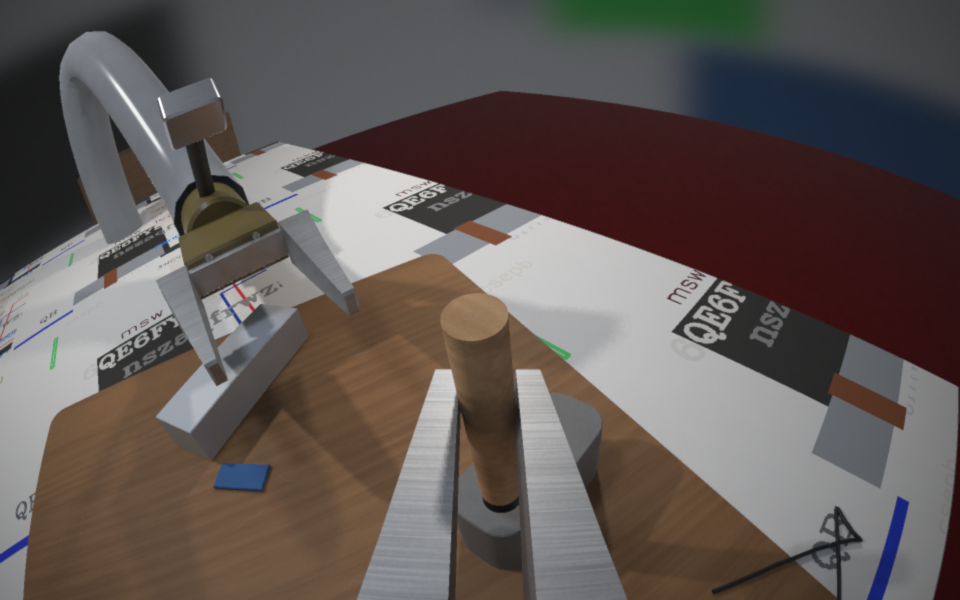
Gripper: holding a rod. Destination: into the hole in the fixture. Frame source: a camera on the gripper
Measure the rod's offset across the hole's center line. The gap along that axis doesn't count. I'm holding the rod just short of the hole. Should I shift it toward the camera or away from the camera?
I should shift it away from the camera.
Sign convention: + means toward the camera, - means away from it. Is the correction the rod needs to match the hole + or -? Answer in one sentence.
The correction is -.
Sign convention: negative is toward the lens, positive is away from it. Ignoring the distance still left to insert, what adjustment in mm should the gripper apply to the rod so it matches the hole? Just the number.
3.4
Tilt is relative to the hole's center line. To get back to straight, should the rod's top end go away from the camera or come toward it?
Away
